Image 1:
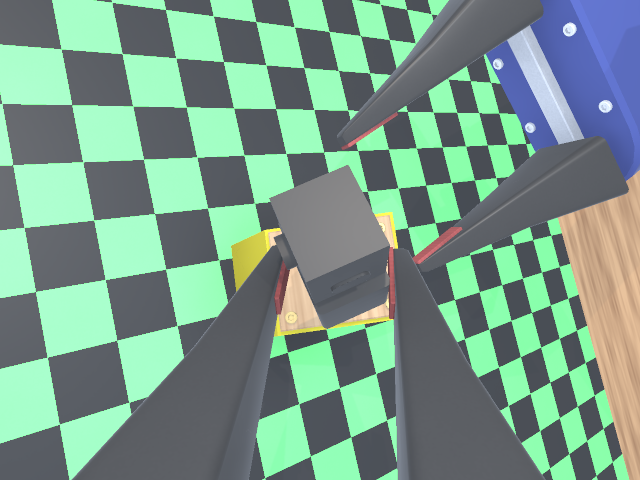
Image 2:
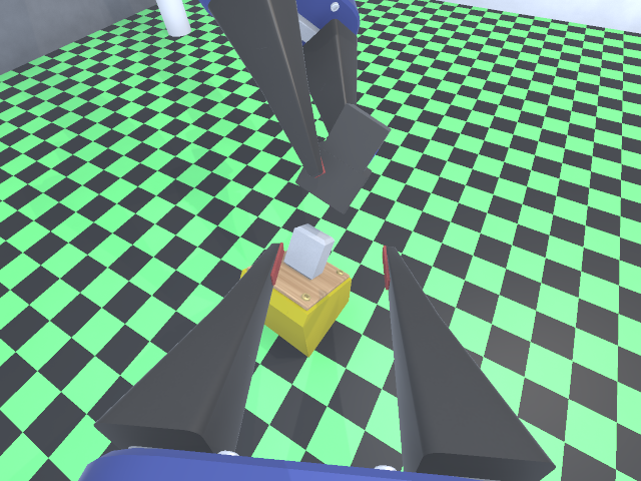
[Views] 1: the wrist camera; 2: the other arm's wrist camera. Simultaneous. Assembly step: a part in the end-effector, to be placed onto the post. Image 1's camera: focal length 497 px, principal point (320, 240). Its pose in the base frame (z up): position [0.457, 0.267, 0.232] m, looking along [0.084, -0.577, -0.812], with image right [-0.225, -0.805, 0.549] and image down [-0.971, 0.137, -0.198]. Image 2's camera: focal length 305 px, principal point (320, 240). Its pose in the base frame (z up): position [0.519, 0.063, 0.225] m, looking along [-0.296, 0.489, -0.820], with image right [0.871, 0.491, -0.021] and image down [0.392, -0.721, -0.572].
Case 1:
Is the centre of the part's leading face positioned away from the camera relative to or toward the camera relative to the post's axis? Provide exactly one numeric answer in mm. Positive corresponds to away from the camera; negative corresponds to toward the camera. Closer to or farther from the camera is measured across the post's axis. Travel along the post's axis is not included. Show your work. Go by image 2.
Leading end at (324, 193), post at (315, 231)
Gap along the axis ≈ 23.1 mm
Pushed straight on, it lands at (311, 229)
Its miss has a component of 0.8 px away from the camera
Scale that way ≈ 0.65 px/mm
Offset = 0.8 / 0.65 = 1.2 mm
=> 1.2
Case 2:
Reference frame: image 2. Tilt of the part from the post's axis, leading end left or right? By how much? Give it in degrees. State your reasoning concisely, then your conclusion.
Leading end at (324, 193)
30 mm back along its center line: (352, 147)
If it were straight, that would be at (342, 141)
The difference has a component of 11.2 px right
At about 1.9 px/mm, that's 11.2 / 1.9 = 5.9 mm
Its rear end leans asin(5.9 / 30) = 11° that way, so its leading end points left
=> Left, 11°
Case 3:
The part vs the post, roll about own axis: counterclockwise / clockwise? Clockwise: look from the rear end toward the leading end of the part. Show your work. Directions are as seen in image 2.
Across its leading end, its midline runs from (300, 178) to (347, 209)
Matched to the post, that would run from (304, 177) to (345, 210)
So it's rolled about 16° counterclockwise
=> Counterclockwise
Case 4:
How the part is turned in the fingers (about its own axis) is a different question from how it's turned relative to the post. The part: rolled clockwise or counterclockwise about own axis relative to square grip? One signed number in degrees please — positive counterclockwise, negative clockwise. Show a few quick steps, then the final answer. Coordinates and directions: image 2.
Across its leading end, its midline runs from (300, 178) to (347, 209)
Square in the fingers, that would run from (307, 177) to (342, 211)
So it's rolled about 27° counterclockwise
=> 27
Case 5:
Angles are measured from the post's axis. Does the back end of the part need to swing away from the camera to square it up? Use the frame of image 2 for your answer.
Yes
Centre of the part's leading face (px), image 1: (336, 273)
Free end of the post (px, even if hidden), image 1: (334, 269)
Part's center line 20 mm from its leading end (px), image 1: (333, 254)
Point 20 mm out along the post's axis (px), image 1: (335, 265)
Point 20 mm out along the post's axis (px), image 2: (326, 201)
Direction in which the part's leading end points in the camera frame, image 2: [-0.49, 0.75, 0.45]
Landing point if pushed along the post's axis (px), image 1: (336, 277)
